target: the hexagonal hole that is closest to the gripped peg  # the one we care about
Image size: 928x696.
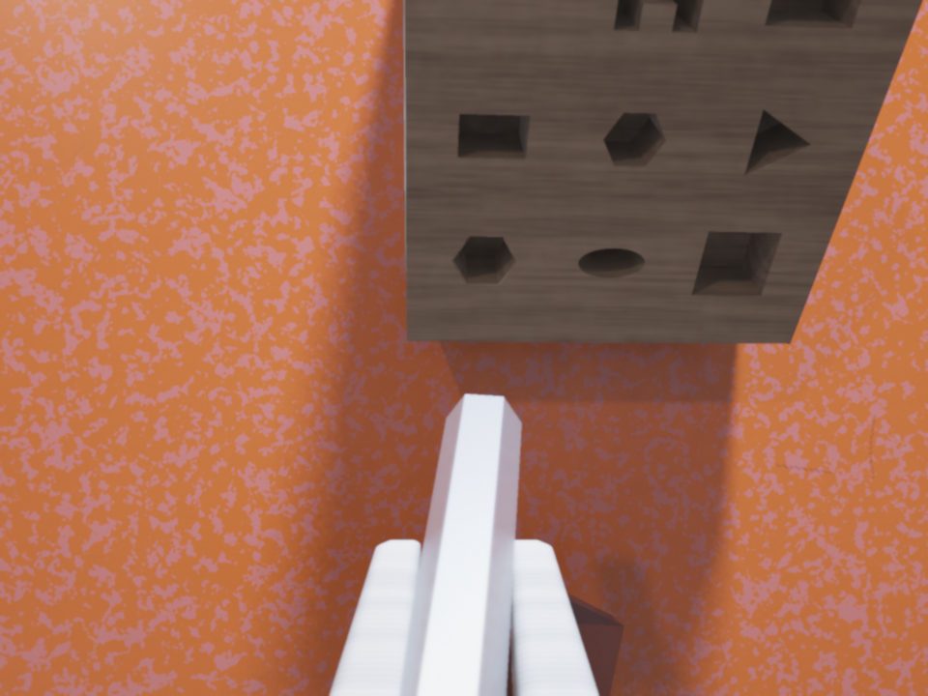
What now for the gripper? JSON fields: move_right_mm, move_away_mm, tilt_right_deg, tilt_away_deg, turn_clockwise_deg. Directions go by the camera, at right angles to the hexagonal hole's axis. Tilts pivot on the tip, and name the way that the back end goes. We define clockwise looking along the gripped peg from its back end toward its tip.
{"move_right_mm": 2.7, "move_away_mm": -1.6, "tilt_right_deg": 8, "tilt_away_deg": 1, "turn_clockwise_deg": 2}
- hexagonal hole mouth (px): (484, 261)
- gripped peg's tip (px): (483, 420)
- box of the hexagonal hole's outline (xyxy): [455, 237, 514, 284]
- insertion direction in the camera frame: [-0.04, -0.61, 0.79]
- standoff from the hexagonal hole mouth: 35.8 mm
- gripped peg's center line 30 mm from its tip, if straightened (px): (505, 640)
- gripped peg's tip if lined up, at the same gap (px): (504, 408)
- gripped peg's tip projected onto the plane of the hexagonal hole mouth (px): (469, 271)
